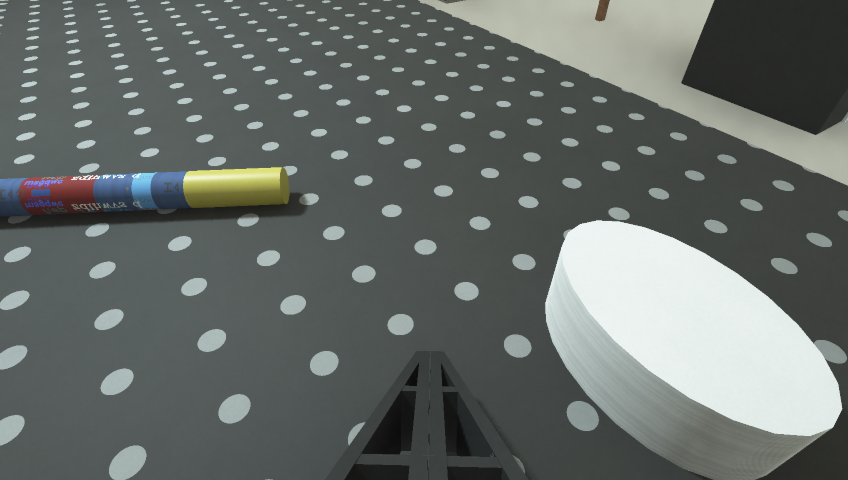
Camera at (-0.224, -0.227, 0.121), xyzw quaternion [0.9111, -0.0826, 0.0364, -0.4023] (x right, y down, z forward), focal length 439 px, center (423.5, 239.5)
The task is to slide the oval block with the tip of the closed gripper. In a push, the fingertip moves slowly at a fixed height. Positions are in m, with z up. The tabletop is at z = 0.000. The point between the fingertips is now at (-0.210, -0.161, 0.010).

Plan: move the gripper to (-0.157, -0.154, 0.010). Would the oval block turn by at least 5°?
Yes

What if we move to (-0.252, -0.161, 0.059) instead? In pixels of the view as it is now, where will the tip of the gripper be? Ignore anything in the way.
(223, 268)

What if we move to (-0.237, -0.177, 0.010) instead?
(335, 444)

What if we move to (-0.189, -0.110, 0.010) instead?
(458, 241)
